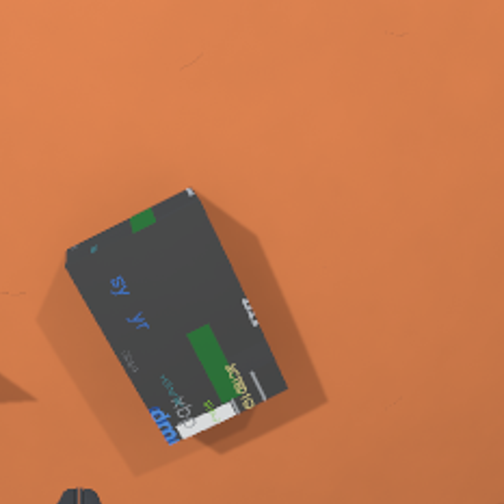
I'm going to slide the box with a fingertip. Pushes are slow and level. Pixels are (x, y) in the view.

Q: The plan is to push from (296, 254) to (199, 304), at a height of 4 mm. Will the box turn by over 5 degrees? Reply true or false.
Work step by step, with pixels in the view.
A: In the view, it goes mostly left.
The center of mass is at (180, 322). Projected to the push's height, it's at (178, 315).
The push's line passes through the center of mass.
Pushing left, through the center of mass, slides it with almost no turn.
Answer: false
